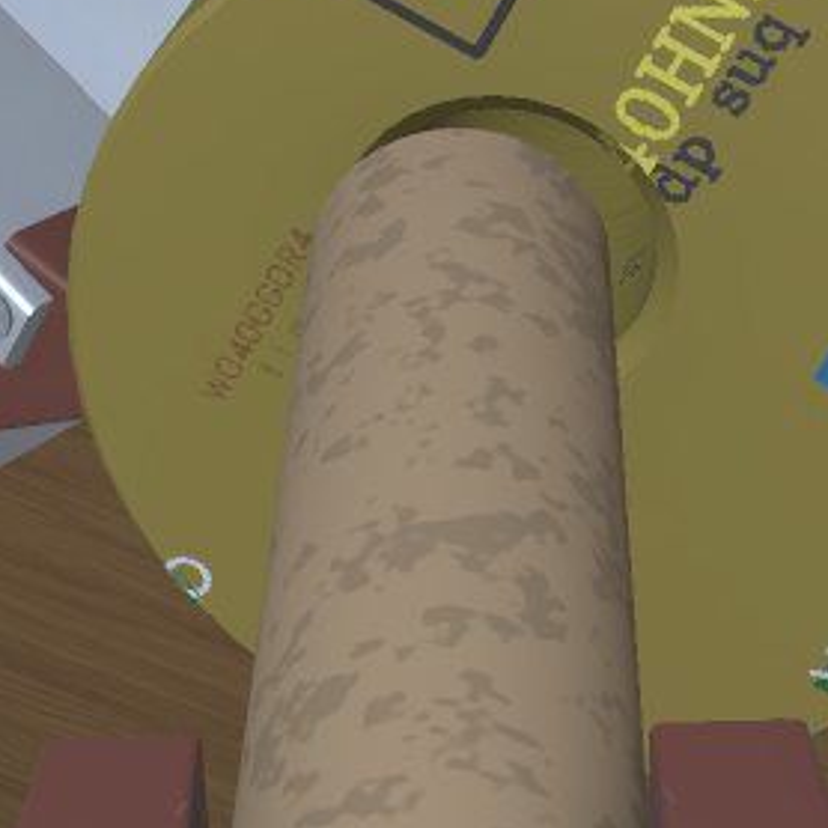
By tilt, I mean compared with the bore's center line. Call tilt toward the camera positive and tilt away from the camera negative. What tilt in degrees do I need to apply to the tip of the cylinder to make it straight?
+3°
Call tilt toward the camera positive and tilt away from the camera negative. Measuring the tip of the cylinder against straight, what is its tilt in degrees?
-3°
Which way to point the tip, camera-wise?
Toward the camera.
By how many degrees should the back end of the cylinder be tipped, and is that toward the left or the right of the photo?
9°, toward the left.
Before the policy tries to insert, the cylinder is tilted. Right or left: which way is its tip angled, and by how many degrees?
Left, 9 degrees
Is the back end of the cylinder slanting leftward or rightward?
It slants rightward.
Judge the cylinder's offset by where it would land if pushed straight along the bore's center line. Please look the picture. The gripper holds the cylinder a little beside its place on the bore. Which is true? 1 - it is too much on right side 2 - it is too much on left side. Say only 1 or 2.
2
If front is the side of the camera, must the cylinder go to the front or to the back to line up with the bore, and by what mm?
To the back, 0.7 mm.
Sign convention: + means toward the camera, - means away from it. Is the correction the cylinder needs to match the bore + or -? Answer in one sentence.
The correction is -.
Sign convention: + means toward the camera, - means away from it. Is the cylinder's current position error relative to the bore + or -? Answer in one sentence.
The error is +.
